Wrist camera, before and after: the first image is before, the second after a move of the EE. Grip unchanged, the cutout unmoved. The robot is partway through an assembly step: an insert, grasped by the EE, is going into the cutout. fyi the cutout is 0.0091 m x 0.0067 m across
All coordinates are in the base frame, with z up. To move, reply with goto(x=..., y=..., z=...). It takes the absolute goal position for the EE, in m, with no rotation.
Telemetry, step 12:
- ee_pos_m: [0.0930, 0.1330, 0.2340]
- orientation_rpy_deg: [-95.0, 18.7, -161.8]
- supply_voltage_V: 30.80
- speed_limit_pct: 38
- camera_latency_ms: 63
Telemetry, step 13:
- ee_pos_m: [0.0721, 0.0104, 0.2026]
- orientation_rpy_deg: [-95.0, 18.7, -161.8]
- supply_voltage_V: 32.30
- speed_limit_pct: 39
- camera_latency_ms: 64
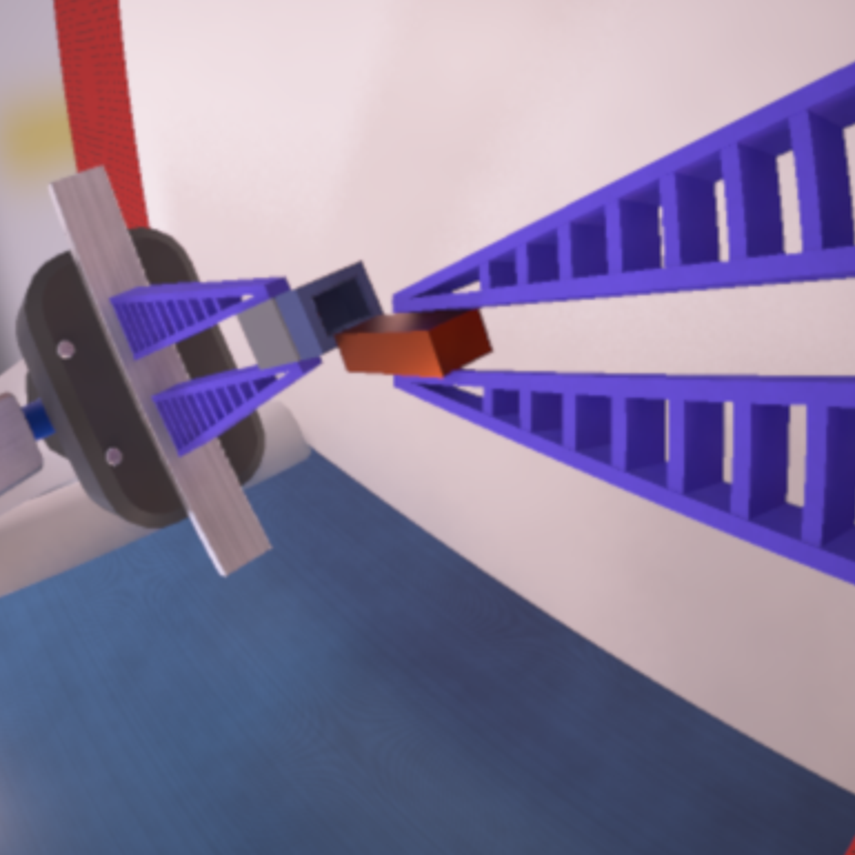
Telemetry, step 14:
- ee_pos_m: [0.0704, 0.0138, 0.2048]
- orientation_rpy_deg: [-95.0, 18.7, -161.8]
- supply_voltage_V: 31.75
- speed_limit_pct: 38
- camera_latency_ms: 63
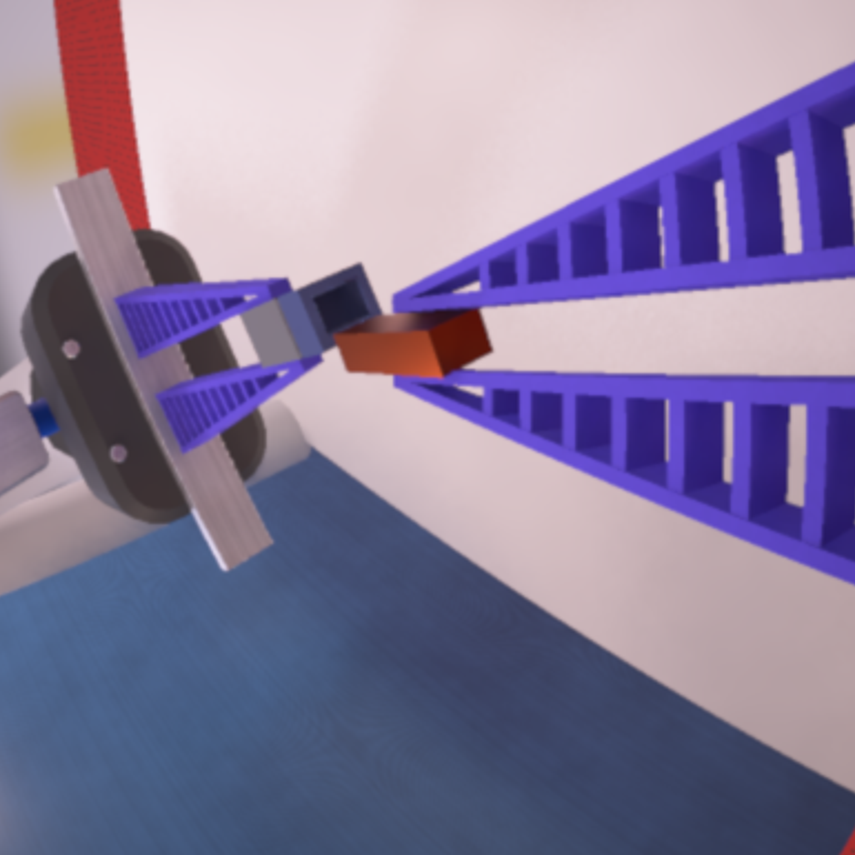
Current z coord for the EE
0.2048 m

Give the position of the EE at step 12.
[0.0930, 0.1330, 0.2340]
